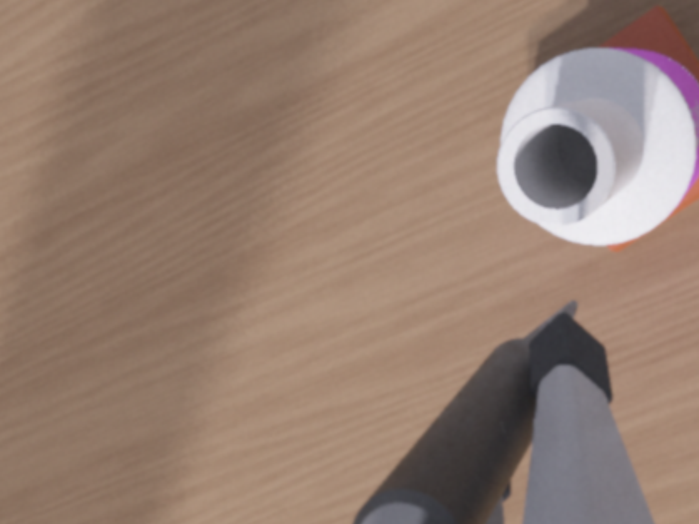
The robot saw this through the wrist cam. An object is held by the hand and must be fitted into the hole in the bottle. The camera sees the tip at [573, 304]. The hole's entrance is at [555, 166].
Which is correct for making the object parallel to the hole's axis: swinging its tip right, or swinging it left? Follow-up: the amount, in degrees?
0 degrees
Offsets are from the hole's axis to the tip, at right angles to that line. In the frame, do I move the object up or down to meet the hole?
up
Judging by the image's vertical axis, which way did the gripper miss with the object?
Down
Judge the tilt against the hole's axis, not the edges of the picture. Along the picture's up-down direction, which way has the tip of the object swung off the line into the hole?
Upward
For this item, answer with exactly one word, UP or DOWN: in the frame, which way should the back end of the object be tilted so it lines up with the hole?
UP
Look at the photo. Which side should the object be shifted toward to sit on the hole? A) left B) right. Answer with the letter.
A
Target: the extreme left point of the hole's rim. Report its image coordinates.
[513, 166]
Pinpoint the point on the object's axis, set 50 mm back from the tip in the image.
[515, 388]
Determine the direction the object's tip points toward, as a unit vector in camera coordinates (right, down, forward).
[0.19, -0.19, 0.96]
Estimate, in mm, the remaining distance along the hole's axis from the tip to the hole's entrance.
Unclear from nearly end-on: roughly 0 to 4 mm. A side view would help.
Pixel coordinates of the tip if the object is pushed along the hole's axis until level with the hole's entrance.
[573, 304]
